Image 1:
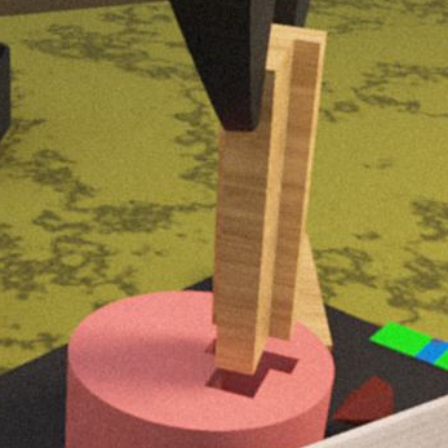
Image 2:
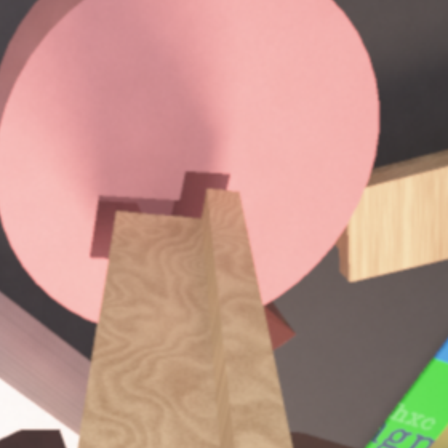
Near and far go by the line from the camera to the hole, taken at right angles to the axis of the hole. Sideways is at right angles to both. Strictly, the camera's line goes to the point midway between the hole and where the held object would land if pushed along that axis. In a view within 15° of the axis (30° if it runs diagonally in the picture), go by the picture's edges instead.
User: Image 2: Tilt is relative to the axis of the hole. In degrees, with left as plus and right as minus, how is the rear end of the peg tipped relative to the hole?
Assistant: +9.8°
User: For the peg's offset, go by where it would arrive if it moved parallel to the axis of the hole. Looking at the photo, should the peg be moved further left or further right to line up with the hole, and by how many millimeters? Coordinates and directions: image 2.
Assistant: Further left, 2 mm
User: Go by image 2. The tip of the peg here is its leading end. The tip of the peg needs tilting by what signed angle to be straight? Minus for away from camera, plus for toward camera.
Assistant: +6.3°
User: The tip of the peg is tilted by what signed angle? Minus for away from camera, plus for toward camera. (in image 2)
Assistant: -6.3°
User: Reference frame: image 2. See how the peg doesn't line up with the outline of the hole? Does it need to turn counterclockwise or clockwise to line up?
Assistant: clockwise
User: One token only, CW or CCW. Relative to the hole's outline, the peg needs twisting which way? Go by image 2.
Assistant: CW
